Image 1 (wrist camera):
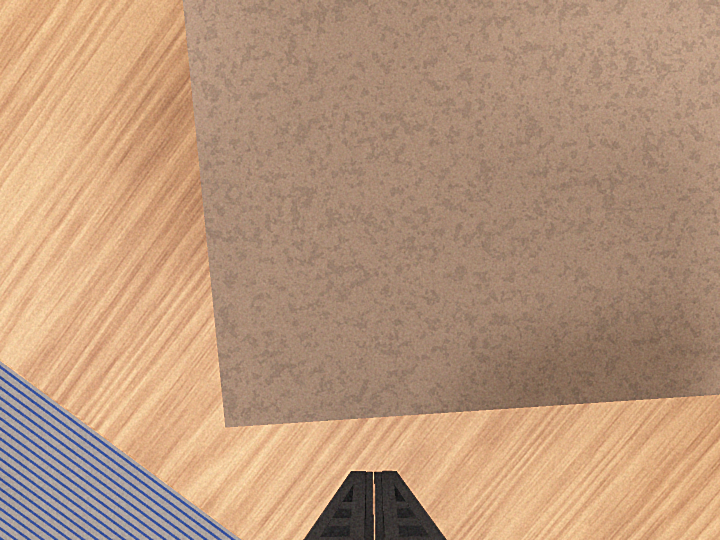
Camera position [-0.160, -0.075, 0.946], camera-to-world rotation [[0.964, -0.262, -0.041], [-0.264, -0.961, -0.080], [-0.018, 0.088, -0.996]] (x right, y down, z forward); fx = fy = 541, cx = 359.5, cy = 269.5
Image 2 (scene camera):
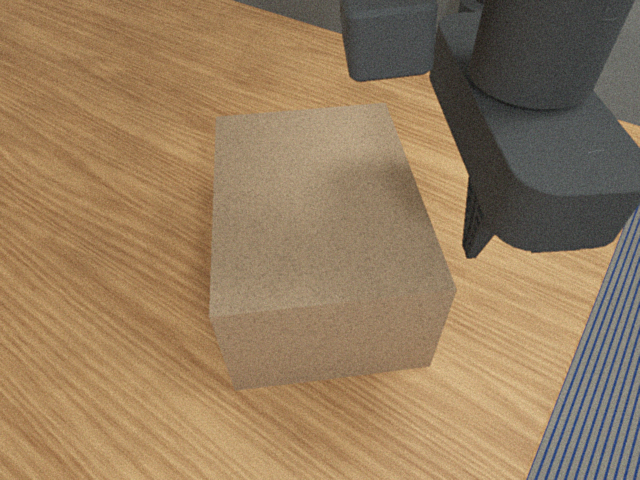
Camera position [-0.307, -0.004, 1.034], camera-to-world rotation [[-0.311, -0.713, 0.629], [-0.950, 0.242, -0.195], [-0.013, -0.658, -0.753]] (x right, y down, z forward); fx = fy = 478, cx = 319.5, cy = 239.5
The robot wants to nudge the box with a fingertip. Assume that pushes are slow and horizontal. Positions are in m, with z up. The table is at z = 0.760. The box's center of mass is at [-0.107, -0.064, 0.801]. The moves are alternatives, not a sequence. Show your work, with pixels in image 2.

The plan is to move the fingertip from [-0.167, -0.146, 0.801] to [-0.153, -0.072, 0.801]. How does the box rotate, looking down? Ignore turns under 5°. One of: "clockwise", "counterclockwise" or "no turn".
Center of mass: [316, 234]
Path: [476, 270] to [354, 284]
Looking along the push, its line passes 0.043 m left of the center of mass.
Pushing on the left turns it clockwise.
Answer: clockwise

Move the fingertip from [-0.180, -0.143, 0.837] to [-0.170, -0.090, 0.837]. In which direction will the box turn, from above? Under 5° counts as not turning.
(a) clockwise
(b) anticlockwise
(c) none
Center of mass: [316, 234]
Path: [499, 250] to [400, 261]
Looking along the push, its line passes 0.057 m left of the center of mass.
Pushing on the left turns it clockwise.
Answer: a
